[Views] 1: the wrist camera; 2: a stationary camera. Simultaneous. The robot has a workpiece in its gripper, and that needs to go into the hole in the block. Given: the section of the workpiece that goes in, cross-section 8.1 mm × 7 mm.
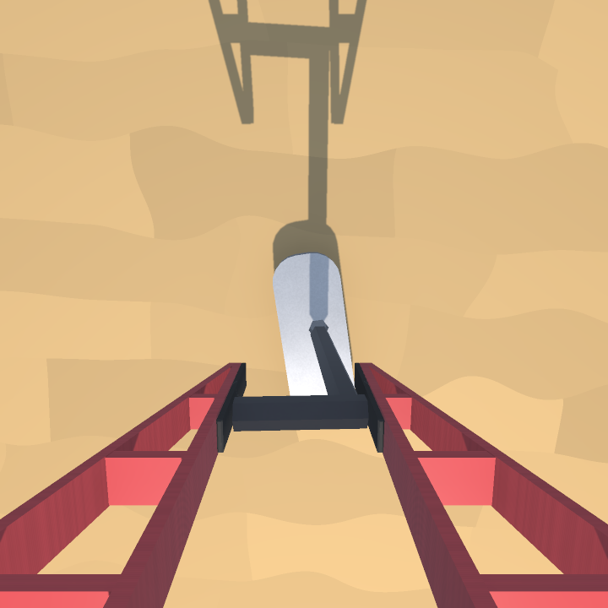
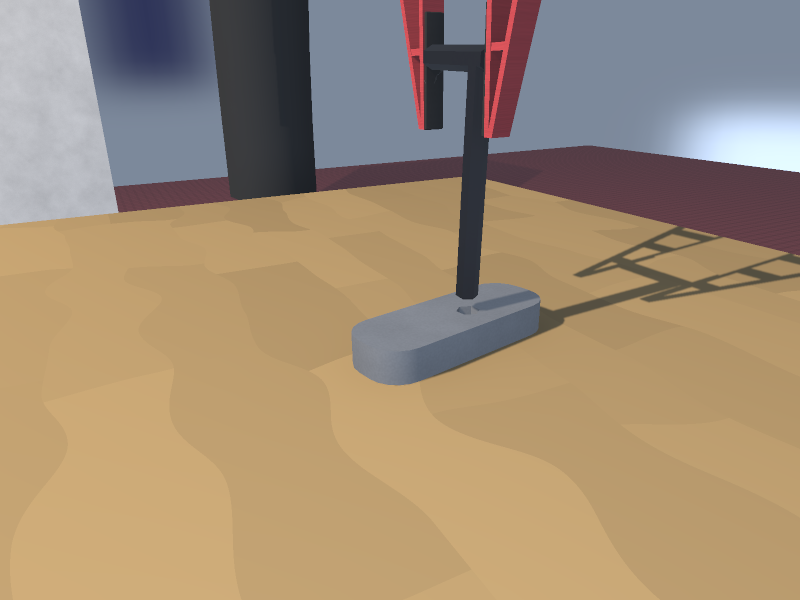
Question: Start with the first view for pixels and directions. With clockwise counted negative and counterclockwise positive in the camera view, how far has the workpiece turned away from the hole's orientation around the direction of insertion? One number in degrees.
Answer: -8°
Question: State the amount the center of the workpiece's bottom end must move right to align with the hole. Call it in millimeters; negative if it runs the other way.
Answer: -0.1
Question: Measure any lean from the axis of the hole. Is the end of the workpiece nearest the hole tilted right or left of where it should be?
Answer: left
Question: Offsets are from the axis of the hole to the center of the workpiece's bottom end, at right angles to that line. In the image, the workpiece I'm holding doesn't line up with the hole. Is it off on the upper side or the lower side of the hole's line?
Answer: lower
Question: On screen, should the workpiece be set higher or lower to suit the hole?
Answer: higher
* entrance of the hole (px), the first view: (318, 328)
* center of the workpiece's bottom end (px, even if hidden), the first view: (319, 333)
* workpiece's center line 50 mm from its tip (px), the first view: (334, 372)
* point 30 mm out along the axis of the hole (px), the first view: (322, 347)
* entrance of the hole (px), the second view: (468, 310)
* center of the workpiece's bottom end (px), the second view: (466, 296)
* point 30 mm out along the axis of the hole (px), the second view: (470, 230)
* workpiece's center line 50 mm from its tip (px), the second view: (475, 155)
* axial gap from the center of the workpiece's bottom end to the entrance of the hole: 5.7 mm
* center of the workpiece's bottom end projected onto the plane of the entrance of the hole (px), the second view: (466, 310)
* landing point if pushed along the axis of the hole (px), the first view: (319, 330)
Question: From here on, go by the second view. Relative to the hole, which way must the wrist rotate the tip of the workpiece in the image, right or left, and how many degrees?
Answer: Right, 2 degrees
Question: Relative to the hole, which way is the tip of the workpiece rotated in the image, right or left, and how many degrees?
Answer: Left, 2 degrees
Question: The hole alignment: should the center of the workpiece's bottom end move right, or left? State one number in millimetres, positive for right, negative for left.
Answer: 0.6
